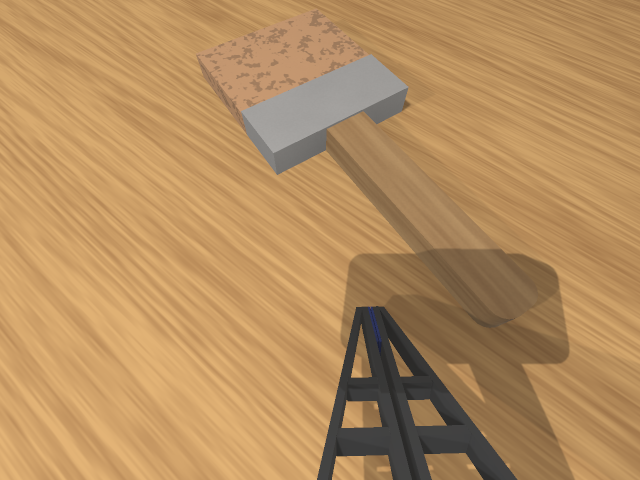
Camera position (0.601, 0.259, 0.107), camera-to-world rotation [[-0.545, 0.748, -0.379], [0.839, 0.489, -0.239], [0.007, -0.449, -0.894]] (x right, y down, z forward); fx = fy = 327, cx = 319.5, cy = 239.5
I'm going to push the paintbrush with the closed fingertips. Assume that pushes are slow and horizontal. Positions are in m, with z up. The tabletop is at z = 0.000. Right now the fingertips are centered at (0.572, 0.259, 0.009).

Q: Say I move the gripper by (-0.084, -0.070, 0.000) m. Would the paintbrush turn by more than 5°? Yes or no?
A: No

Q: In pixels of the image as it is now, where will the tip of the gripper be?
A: (324, 74)

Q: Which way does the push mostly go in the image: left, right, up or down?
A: up

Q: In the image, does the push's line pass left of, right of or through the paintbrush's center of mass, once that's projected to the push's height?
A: Through it

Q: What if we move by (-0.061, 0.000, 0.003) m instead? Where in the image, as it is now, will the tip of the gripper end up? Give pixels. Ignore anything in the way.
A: (451, 172)

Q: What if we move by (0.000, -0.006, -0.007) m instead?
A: (350, 308)

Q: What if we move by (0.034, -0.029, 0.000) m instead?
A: (223, 358)
